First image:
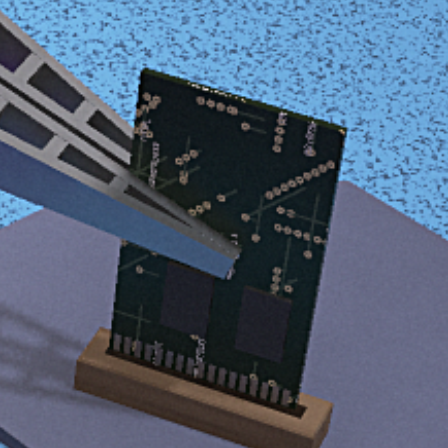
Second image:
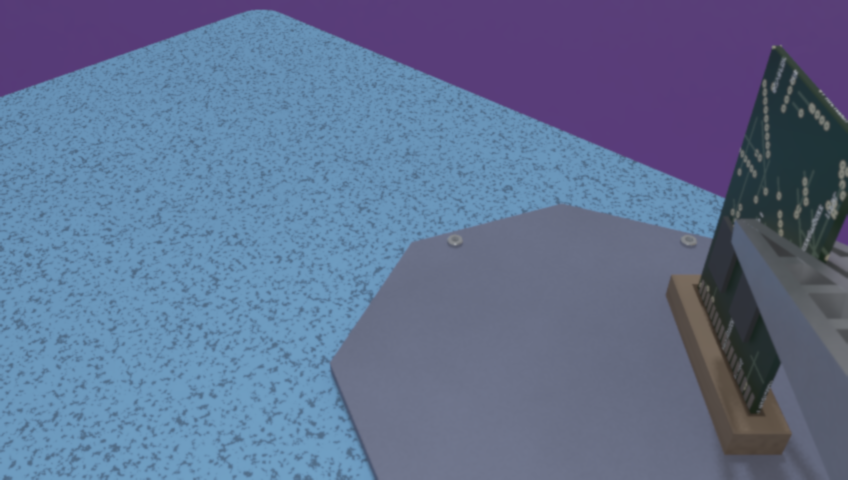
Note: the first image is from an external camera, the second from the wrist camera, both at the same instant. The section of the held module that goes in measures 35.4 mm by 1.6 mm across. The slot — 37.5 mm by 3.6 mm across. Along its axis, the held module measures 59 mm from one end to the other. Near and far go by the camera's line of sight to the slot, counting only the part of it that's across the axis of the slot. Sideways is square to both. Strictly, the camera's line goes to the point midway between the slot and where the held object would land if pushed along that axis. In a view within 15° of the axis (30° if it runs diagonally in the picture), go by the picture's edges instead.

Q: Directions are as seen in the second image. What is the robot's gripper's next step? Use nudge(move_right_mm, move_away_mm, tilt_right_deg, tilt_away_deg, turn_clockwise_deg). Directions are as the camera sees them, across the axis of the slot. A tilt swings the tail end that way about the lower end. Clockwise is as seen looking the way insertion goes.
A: nudge(0.0, 0.7, 0, 0, 0)
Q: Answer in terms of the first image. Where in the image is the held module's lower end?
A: x=202, y=377
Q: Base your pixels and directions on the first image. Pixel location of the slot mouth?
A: x=204, y=380
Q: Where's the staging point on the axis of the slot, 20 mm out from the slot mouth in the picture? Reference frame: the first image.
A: x=218, y=290
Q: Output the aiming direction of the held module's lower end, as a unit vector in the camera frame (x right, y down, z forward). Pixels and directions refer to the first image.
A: [-0.10, 0.78, 0.61]
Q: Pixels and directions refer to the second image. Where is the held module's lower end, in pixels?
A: x=724, y=345
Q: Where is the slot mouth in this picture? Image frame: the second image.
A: x=725, y=344
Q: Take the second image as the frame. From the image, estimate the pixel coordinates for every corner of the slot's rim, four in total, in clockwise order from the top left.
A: x=691, y=283, x=707, y=283, x=766, y=416, x=747, y=416
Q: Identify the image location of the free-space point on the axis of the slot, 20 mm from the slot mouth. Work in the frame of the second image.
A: x=752, y=272
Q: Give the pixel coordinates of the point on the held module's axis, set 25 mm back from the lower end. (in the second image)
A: x=758, y=253
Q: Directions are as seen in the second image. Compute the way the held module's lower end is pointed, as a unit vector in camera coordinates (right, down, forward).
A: [0.00, 0.78, 0.63]
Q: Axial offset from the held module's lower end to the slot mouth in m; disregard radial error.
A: 0.000 m
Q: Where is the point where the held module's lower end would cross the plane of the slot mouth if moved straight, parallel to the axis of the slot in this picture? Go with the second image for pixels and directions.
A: x=724, y=346
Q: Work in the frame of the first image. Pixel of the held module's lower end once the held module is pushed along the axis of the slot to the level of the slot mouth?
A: x=202, y=378
